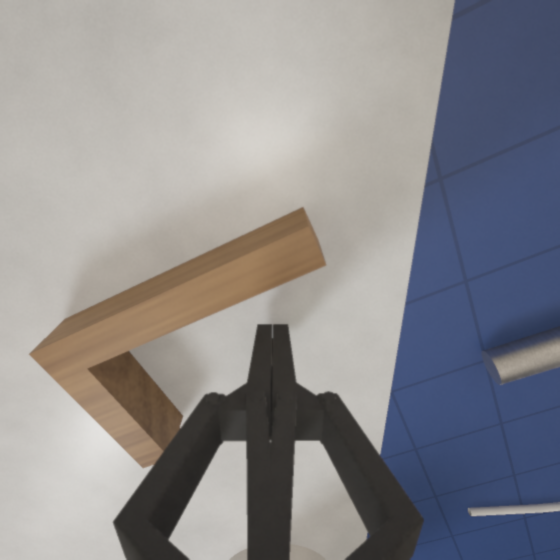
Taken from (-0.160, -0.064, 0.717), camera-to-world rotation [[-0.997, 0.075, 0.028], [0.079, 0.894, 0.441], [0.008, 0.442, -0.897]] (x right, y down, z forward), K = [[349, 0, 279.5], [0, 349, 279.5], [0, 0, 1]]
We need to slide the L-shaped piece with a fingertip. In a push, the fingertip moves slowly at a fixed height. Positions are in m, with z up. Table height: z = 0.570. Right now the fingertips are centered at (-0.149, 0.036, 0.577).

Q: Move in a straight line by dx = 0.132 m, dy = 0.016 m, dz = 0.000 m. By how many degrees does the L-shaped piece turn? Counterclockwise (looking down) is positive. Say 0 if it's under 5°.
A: -22

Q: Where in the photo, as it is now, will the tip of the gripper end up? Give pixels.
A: (21, 379)

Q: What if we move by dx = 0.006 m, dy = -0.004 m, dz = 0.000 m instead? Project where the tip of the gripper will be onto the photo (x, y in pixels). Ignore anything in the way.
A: (259, 330)

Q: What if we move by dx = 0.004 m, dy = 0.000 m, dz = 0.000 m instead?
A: (263, 338)

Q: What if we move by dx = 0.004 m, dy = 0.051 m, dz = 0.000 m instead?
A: (274, 413)
